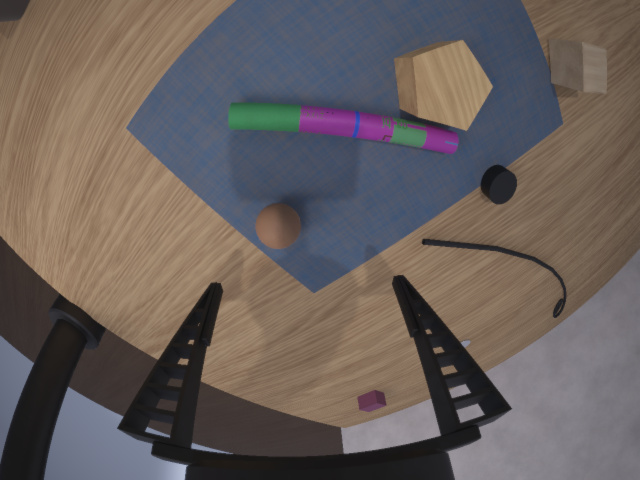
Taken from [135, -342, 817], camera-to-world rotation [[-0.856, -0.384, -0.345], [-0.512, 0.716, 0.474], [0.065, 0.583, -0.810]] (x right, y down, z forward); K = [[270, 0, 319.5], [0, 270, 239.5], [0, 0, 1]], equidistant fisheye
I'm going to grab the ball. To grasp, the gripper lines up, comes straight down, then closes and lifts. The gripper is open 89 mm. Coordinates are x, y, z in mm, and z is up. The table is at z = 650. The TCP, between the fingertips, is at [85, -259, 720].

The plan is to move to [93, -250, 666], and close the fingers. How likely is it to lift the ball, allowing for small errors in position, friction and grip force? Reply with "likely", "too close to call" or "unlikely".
likely

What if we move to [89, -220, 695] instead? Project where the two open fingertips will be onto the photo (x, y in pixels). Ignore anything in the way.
[208, 293] and [339, 290]

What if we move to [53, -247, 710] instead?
[269, 305] and [411, 296]

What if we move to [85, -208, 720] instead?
[201, 333] and [339, 332]

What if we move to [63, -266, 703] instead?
[268, 270] and [418, 263]

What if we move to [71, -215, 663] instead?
[237, 275] and [351, 271]

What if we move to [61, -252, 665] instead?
[266, 249] and [389, 244]

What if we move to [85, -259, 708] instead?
[226, 270] and [386, 264]

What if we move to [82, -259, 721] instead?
[227, 290] and [397, 283]
